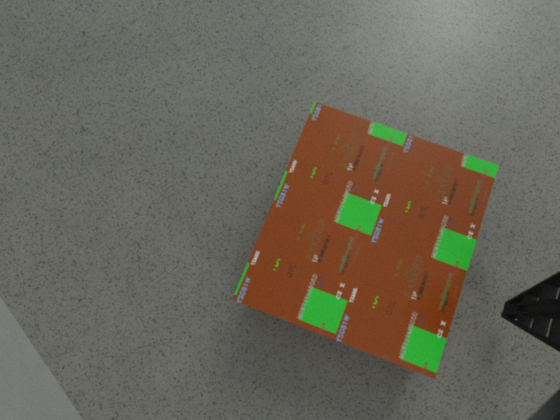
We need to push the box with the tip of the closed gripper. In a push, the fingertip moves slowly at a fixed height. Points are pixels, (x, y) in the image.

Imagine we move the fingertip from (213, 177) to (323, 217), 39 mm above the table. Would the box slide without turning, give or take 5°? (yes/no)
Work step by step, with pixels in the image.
In the image, it goes mostly right.
The center of mass is at (364, 238). Projected to the push's height, it's at (367, 233).
The push's line passes through the center of mass.
Pushing right, through the center of mass, slides it with almost no turn.
Answer: yes
